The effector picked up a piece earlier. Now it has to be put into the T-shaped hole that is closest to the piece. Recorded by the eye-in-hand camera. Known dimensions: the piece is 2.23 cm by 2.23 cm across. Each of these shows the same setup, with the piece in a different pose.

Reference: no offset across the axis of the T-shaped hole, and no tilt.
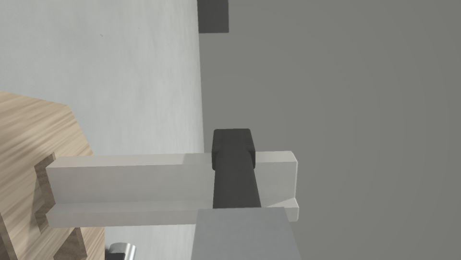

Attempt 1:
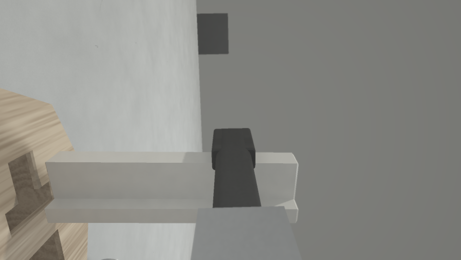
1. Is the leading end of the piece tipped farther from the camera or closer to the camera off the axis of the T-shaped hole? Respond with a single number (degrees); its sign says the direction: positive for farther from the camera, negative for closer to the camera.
-1
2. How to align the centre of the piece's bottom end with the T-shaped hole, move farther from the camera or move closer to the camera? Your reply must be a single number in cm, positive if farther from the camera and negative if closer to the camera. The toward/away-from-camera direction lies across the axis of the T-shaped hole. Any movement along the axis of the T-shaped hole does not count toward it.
-0.54
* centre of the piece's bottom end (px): (56, 181)
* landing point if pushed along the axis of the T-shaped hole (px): (38, 182)
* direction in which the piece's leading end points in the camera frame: [-1.00, -0.01, -0.02]

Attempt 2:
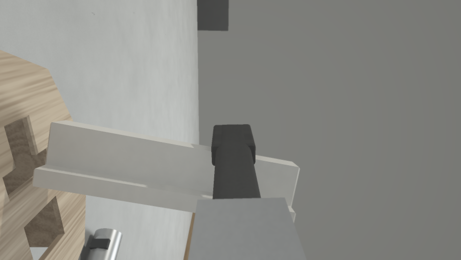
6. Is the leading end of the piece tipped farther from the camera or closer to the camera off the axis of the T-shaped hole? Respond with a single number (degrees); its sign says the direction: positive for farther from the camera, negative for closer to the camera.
-4
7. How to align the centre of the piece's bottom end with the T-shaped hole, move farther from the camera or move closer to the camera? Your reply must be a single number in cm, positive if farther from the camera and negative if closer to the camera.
-0.27
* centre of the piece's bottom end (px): (53, 149)
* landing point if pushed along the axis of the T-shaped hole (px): (30, 148)
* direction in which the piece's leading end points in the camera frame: [-0.98, -0.18, -0.08]

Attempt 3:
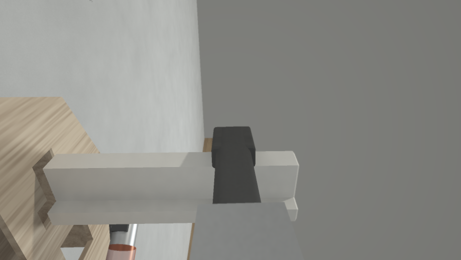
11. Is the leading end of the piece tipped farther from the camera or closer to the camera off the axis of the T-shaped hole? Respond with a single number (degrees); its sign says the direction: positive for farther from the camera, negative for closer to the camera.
0
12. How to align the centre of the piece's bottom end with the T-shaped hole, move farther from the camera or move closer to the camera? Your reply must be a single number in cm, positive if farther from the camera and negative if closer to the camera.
0.04
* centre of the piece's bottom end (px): (56, 183)
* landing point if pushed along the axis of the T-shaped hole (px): (52, 183)
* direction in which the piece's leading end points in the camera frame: [-1.00, 0.01, -0.02]

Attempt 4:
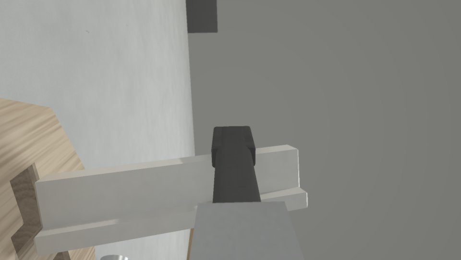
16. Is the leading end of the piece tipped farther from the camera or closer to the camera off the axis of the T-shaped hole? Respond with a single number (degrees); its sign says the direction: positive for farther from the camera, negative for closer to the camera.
-8
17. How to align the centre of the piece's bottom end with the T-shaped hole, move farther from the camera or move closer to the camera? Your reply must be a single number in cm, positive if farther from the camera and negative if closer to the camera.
-0.22
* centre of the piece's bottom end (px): (44, 209)
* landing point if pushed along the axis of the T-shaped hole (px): (36, 209)
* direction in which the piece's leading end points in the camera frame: [-0.97, 0.10, -0.22]

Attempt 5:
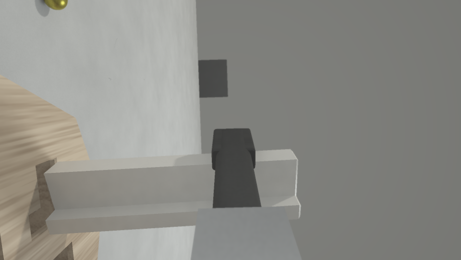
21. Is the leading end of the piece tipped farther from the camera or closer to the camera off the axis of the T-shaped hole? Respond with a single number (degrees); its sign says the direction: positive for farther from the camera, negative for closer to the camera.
-1
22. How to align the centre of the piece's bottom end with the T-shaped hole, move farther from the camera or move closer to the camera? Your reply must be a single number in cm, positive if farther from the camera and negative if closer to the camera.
-0.22
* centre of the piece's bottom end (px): (56, 192)
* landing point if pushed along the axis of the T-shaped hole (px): (53, 192)
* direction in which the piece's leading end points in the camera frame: [-1.00, 0.05, -0.03]

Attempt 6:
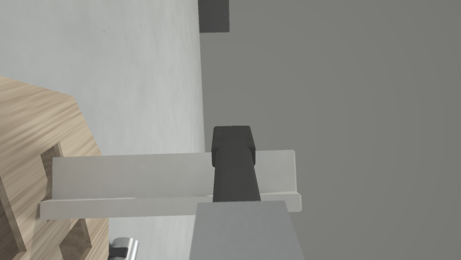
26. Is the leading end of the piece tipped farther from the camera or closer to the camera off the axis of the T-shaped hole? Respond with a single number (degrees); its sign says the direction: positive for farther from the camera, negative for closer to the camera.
1
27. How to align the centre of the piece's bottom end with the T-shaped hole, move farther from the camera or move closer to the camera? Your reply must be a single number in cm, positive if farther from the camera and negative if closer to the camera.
0.01
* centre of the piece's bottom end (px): (57, 184)
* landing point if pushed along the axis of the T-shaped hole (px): (57, 184)
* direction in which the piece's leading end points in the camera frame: [-1.00, 0.03, 0.00]

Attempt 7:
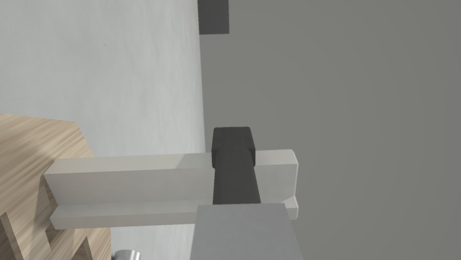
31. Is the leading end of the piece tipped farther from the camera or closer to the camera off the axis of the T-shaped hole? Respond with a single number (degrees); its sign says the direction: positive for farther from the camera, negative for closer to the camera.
0
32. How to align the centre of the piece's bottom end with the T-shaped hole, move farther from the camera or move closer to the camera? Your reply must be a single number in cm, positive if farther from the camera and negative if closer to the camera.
0.38
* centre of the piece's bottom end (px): (58, 188)
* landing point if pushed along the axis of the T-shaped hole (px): (57, 188)
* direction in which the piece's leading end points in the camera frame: [-1.00, 0.04, 0.00]
